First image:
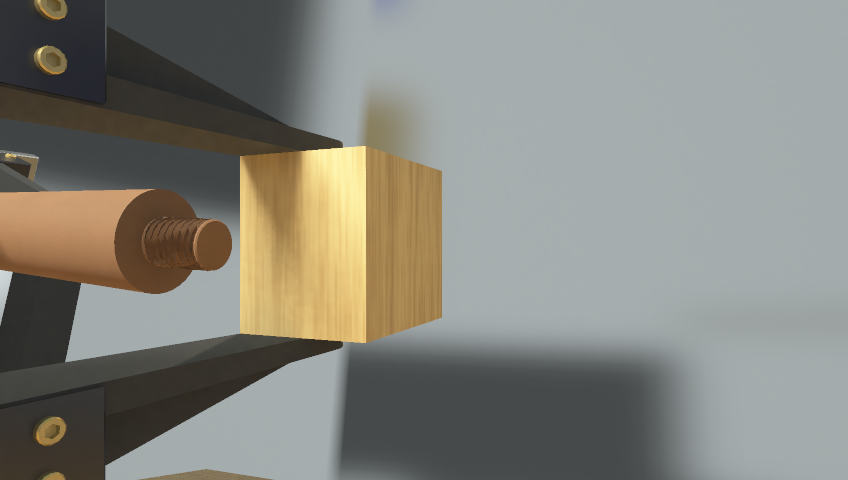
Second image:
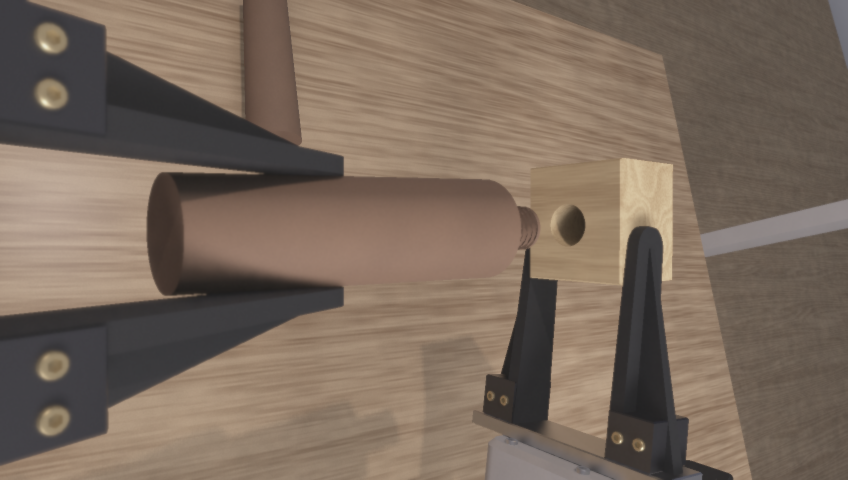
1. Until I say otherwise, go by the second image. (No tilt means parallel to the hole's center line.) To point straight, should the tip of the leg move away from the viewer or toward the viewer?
toward
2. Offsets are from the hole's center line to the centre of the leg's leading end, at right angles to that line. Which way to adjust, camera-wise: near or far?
Far.
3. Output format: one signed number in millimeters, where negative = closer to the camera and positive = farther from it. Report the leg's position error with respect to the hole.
-1.9
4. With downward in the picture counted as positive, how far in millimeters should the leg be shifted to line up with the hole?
-1.0 mm
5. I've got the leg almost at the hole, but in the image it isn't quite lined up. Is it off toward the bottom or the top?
bottom
